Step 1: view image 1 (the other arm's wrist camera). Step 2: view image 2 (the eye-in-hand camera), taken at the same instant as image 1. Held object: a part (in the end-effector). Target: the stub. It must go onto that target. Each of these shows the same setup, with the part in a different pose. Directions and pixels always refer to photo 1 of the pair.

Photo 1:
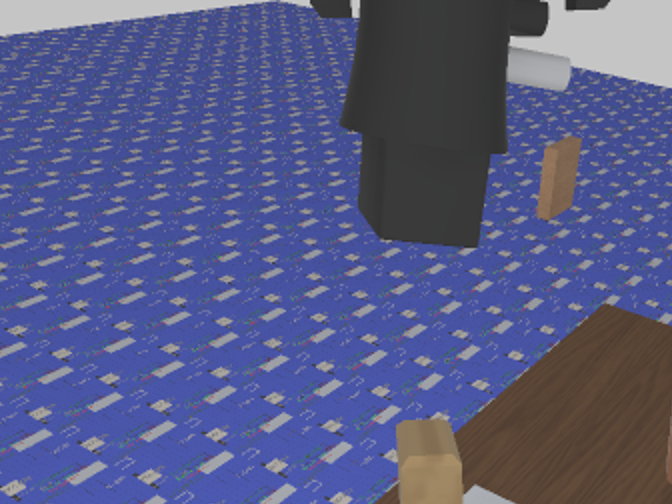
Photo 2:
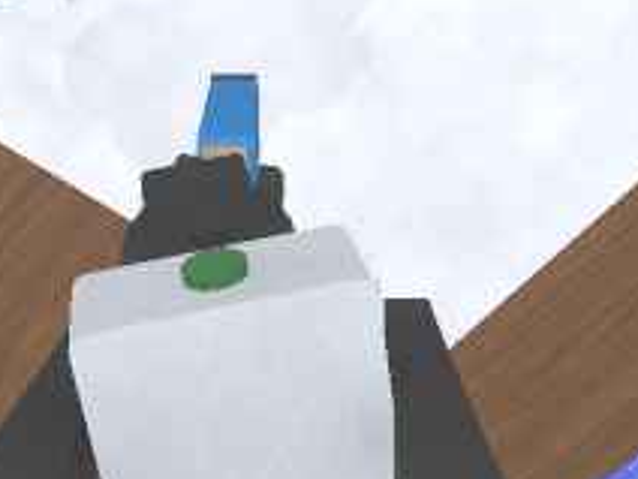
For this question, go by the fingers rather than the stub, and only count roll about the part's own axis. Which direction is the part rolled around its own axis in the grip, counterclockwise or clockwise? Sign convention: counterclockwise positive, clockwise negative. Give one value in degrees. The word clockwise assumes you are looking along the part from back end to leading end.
7
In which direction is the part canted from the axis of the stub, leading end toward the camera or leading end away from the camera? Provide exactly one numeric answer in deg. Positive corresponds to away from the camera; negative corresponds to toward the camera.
3
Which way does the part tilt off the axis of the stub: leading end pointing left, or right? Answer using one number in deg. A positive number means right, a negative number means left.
-8
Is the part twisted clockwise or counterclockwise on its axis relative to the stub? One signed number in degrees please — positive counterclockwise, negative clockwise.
8

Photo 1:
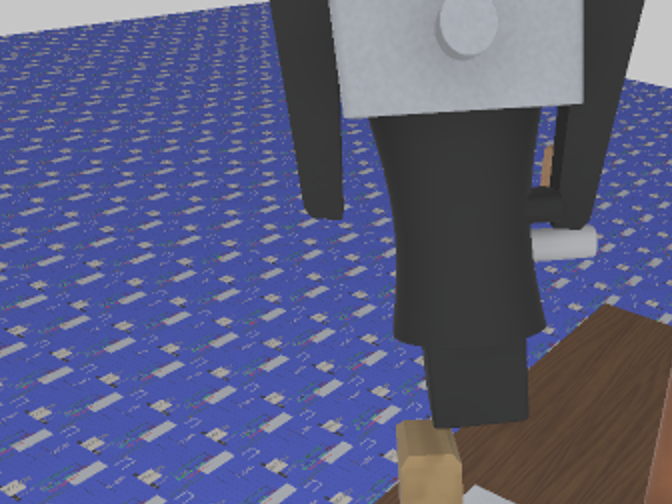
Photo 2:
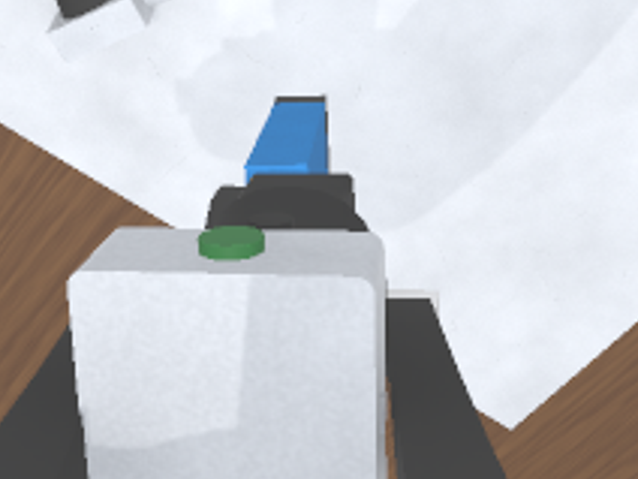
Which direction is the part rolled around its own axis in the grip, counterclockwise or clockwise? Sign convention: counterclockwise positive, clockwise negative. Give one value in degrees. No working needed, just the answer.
0
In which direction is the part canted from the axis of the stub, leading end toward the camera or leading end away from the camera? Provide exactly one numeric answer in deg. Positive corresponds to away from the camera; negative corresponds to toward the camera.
0
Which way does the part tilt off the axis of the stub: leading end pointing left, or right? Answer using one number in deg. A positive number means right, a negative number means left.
4
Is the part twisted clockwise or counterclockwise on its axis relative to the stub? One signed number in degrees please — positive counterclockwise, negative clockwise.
-1

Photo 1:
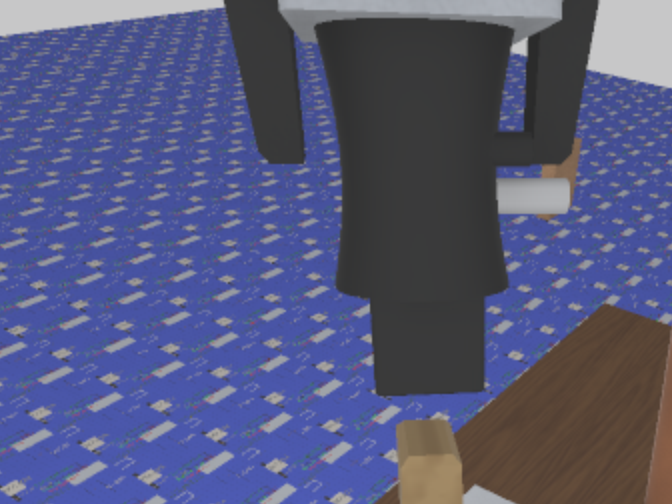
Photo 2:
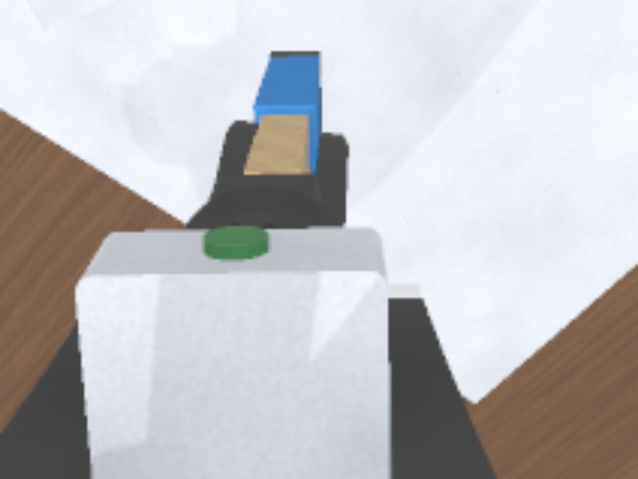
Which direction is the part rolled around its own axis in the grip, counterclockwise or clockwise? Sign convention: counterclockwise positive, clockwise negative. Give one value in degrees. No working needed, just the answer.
0
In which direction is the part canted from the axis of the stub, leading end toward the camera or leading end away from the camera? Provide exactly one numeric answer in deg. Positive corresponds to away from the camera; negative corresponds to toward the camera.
0
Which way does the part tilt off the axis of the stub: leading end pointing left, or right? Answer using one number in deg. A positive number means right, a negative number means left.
0
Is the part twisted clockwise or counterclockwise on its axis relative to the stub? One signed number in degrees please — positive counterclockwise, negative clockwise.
0

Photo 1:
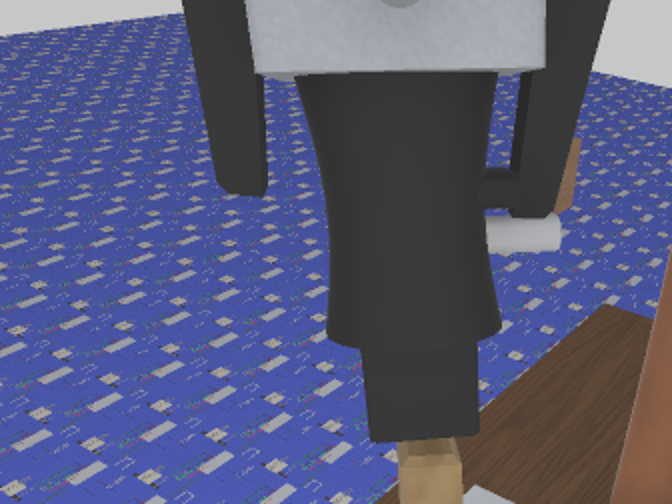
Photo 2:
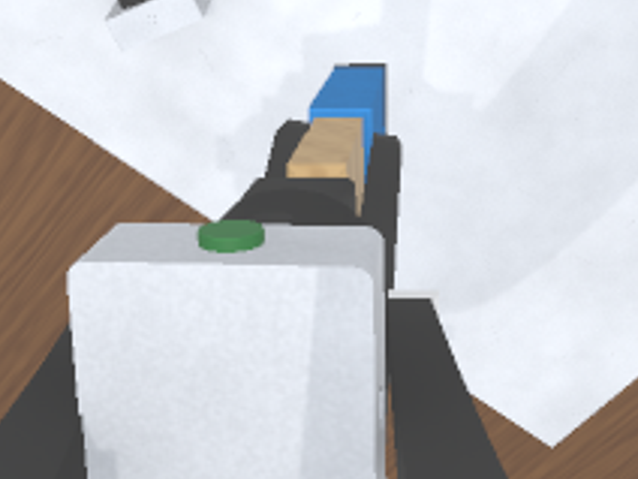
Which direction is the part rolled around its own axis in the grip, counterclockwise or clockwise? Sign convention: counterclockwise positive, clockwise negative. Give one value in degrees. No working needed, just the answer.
0
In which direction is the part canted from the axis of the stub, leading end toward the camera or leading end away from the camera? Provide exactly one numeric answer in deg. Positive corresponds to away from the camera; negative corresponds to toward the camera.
1
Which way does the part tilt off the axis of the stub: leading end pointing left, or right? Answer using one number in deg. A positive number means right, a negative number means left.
2
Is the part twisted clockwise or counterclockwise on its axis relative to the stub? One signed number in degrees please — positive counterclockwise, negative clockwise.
0
